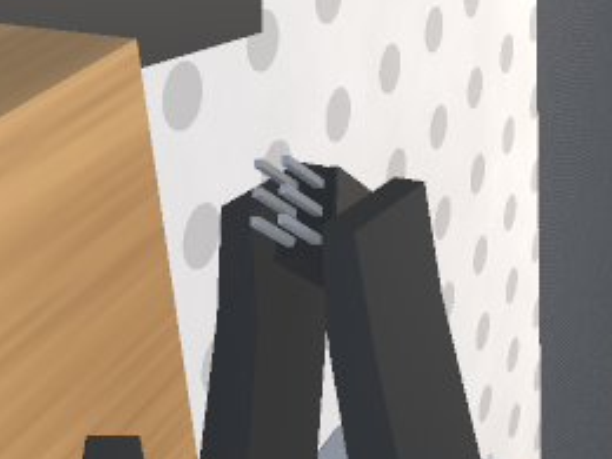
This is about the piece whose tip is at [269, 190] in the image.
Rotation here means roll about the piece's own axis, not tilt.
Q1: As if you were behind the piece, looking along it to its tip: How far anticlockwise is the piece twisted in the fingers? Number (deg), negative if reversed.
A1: -14
